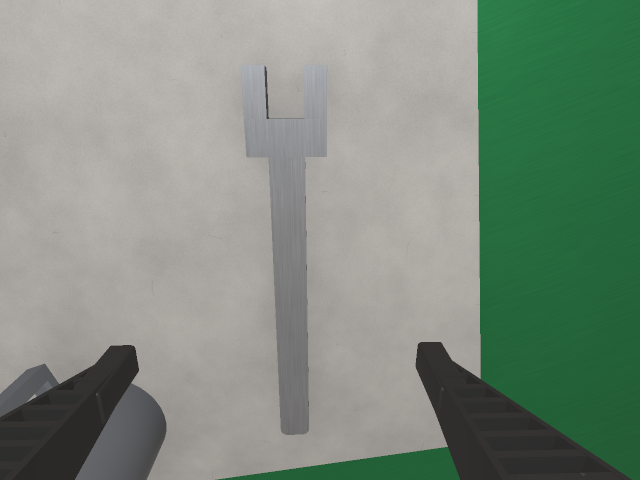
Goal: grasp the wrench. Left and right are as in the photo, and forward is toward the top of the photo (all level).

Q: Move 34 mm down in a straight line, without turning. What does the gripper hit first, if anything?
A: Nothing
